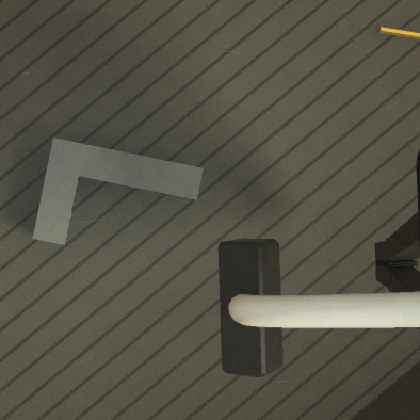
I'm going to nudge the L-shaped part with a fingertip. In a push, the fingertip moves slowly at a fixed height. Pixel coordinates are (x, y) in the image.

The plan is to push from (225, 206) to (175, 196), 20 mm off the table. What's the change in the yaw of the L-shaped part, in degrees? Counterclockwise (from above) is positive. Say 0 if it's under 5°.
0
